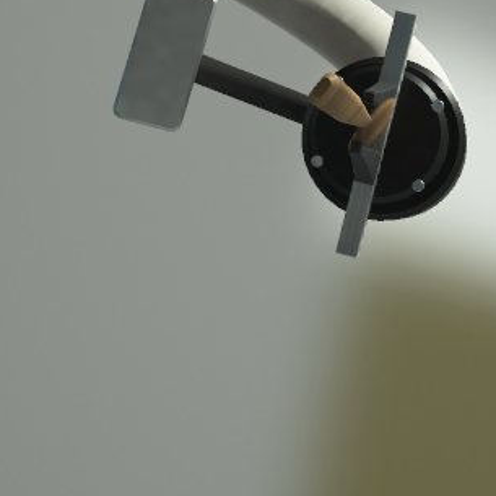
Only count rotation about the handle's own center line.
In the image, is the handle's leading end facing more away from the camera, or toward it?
Toward
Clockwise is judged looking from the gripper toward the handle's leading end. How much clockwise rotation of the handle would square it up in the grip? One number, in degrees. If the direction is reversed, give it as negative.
25.6
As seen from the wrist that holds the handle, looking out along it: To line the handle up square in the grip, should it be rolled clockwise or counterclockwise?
Clockwise
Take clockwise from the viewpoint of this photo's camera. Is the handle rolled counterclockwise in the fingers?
No
